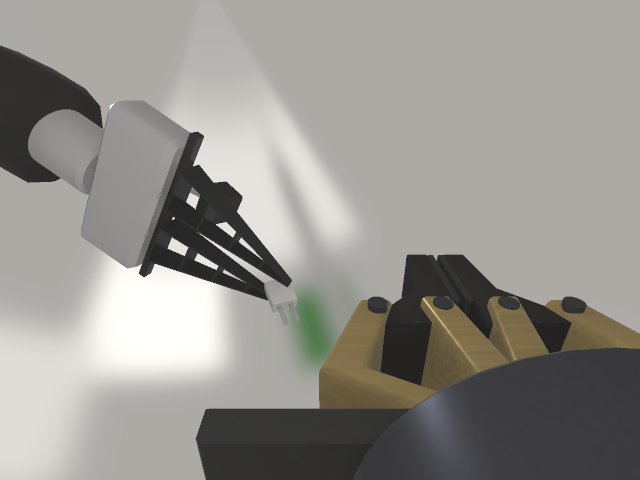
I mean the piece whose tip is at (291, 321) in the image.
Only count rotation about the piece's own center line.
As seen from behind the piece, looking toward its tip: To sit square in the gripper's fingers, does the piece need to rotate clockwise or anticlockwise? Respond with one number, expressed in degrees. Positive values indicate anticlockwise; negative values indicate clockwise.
26
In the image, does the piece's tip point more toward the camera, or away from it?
toward
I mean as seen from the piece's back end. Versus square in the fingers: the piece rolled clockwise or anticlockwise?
clockwise
